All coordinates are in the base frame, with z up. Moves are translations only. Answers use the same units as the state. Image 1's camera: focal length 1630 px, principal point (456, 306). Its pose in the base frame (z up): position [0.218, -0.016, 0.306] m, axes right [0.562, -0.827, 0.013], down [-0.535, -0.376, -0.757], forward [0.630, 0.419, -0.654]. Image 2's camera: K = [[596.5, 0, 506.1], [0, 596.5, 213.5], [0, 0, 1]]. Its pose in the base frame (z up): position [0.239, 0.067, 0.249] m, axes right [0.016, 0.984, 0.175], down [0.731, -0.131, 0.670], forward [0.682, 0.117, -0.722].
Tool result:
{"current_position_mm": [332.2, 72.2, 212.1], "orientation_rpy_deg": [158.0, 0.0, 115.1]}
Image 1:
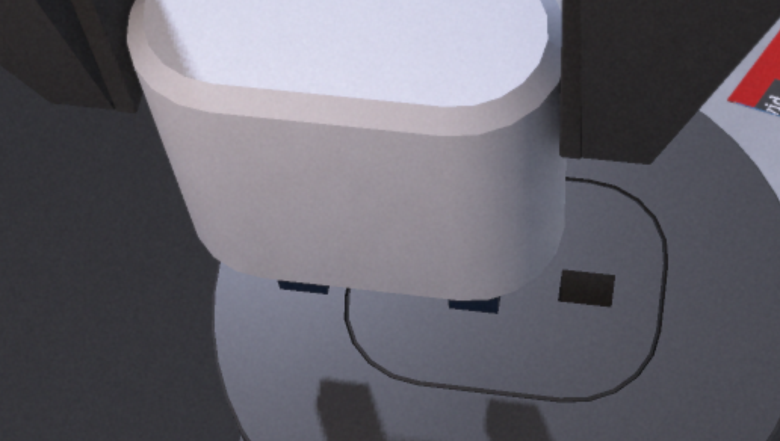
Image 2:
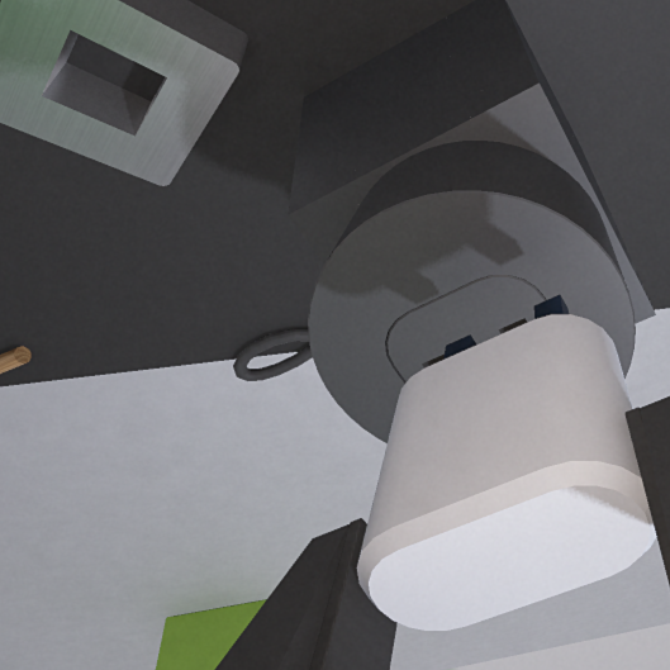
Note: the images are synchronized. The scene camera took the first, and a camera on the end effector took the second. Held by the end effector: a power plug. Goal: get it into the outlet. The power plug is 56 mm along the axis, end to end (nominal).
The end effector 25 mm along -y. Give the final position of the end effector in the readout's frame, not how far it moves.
[332.2, 47.2, 212.1]
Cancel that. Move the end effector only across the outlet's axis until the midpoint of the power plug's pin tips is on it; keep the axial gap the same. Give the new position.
[346.1, 64.0, 215.8]
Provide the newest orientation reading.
[158.0, 0.0, 115.1]
